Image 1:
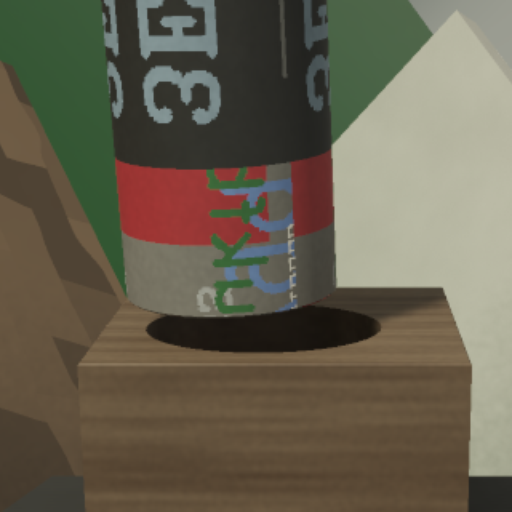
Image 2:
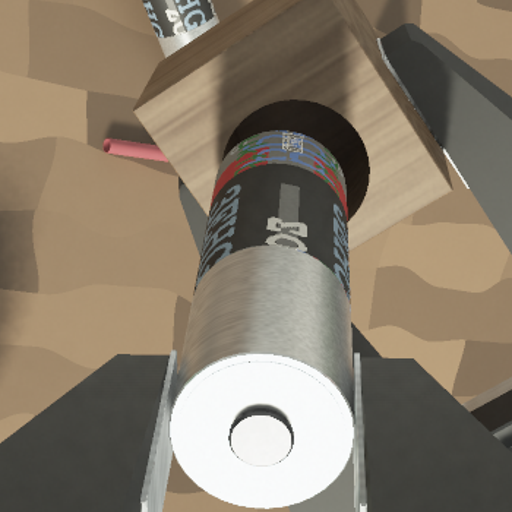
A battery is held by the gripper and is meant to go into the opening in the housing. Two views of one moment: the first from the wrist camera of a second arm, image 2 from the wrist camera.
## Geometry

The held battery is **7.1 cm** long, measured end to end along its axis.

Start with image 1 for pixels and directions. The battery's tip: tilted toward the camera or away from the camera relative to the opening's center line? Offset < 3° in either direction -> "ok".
away

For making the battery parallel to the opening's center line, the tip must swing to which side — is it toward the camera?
yes

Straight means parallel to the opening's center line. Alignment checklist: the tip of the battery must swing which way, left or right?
left

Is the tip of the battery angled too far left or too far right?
Too far right
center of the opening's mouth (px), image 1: (264, 326)
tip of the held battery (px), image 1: (232, 292)
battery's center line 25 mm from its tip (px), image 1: (216, 34)
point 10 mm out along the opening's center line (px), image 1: (262, 227)
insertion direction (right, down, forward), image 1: [0.00, 0.96, 0.30]
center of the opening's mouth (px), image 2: (295, 172)
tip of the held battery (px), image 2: (280, 192)
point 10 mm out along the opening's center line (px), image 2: (293, 192)
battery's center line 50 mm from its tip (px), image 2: (268, 346)
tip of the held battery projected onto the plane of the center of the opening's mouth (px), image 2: (281, 185)
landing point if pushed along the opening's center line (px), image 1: (233, 327)

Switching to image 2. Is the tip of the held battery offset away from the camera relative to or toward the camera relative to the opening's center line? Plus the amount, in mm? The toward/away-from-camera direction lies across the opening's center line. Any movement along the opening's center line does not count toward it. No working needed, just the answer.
away, 2 mm
